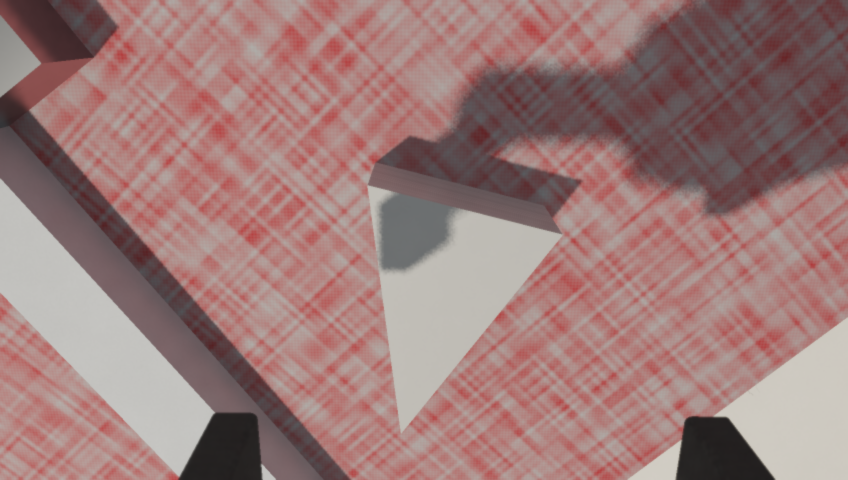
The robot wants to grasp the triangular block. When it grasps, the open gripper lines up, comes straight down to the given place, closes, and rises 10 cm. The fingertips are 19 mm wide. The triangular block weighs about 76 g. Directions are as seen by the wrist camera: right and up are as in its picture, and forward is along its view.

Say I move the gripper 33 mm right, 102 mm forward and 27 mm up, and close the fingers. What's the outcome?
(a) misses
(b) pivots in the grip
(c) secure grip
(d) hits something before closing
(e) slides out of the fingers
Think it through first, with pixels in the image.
Open fingertips: (423, 288) and (659, 290)
Their height above the table: 7 mm
Way in: a finger hits the triangular block at (420, 291).
Answer: d

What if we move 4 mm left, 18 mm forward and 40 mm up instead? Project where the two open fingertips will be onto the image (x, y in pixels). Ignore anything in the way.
(262, 260) and (628, 263)

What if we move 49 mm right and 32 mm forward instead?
(488, 415) and (823, 417)
